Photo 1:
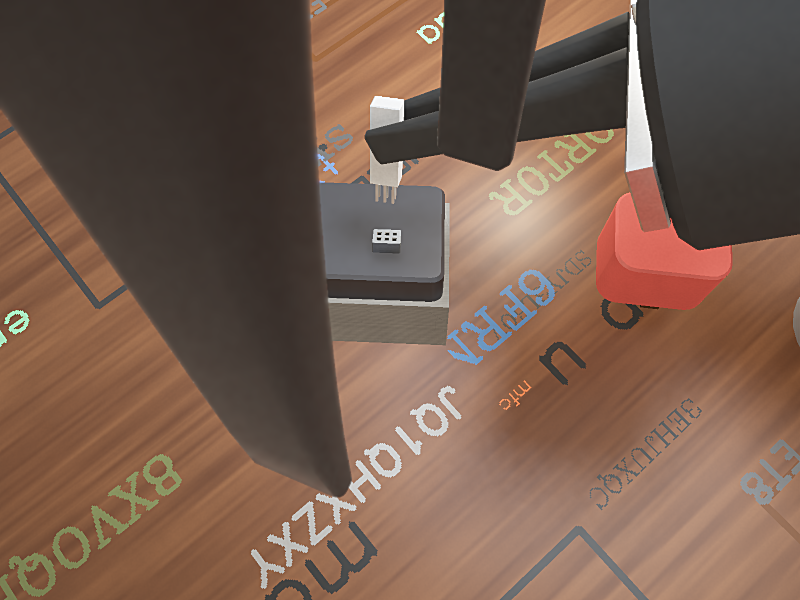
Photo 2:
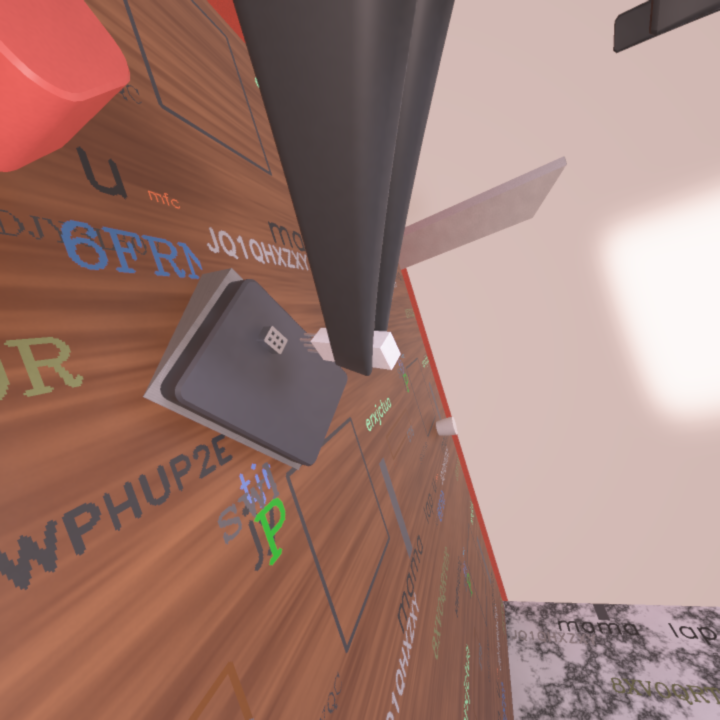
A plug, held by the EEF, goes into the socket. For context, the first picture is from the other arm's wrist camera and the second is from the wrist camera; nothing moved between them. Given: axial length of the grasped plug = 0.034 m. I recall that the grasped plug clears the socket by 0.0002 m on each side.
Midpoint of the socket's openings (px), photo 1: [386, 236]
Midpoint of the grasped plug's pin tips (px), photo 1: [385, 199]
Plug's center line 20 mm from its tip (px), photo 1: [386, 143]
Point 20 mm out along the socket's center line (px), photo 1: [386, 188]
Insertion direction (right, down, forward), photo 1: [-0.01, 0.67, 0.74]
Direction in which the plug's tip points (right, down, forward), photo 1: [-0.02, 0.73, 0.68]
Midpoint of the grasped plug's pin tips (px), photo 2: [306, 342]
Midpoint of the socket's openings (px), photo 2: [276, 340]
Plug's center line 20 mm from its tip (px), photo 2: [352, 347]
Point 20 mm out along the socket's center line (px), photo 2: [317, 340]
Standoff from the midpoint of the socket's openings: 1.51 cm
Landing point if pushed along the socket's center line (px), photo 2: [276, 342]
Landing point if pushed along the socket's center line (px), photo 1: [386, 235]
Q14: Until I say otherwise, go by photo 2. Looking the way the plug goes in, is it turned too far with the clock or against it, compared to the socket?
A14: With it
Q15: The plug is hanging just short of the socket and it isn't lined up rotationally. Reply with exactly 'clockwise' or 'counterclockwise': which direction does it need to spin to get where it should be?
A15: counterclockwise
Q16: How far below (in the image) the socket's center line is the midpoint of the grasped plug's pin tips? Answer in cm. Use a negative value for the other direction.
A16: 0.06
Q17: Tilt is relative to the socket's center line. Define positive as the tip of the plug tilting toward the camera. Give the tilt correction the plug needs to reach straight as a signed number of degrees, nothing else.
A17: 3
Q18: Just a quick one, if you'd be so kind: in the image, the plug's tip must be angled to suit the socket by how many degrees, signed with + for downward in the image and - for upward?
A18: +4°
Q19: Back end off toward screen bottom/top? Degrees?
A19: Toward screen bottom, 4°
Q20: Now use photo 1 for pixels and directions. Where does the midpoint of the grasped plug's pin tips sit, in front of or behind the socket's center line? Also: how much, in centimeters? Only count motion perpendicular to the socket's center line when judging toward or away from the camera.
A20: 0.06 cm behind
